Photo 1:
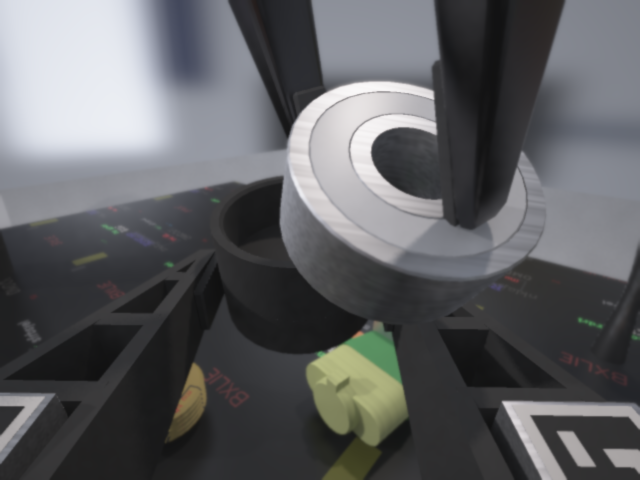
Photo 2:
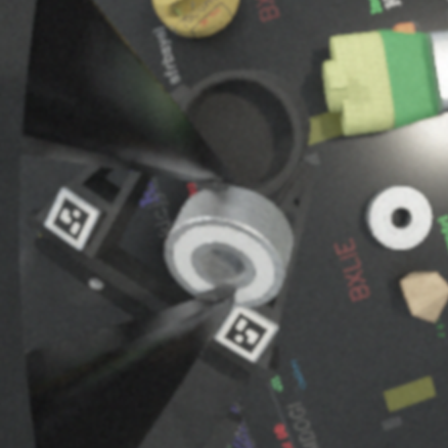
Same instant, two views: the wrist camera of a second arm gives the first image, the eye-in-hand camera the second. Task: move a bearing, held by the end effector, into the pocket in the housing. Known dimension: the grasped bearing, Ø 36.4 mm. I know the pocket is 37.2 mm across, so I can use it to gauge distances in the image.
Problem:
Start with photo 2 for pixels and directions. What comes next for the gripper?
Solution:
Swing the bearing's rear end 3 degrees right and 23 degrees toward the top of the picture, pivoting on its leading end. Shift the bearing 1.7 mm left and 28.7 mm toward the top of the picture. Then slide it straight in.
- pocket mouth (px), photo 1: (298, 211)
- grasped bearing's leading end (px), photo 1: (384, 223)
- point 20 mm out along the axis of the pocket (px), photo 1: (294, 132)
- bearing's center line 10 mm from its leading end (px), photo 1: (405, 184)
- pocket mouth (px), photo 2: (235, 137)
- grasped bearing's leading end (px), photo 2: (235, 233)
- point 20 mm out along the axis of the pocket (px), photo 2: (219, 146)
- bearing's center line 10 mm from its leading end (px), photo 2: (227, 255)
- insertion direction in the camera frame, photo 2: [0.09, -0.28, 0.96]
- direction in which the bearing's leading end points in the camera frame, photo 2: [0.14, -0.62, 0.77]
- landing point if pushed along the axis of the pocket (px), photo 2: (243, 223)
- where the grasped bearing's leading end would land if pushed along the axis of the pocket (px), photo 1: (377, 274)
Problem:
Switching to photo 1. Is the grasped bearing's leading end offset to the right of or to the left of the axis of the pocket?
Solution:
right
